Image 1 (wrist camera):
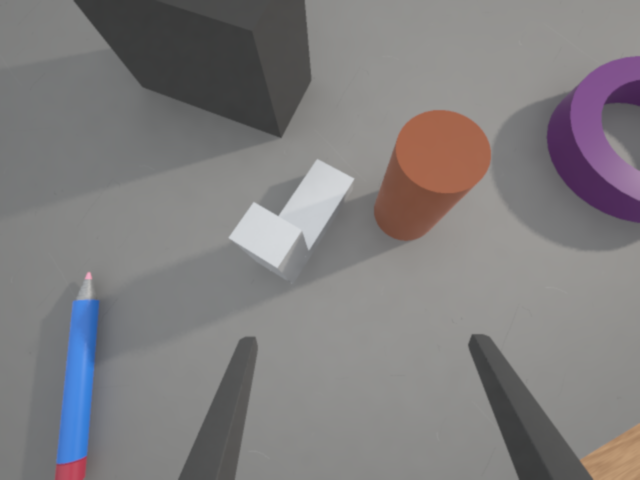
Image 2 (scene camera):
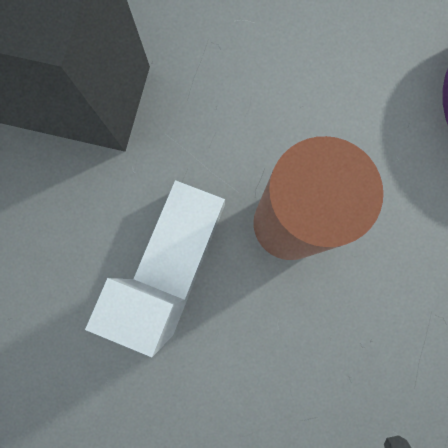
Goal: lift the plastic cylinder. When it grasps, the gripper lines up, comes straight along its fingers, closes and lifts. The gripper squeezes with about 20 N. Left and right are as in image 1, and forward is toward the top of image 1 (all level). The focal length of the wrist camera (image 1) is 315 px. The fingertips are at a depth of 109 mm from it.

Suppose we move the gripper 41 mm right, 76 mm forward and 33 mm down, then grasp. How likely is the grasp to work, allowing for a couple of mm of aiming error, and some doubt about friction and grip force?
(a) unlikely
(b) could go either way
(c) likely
c
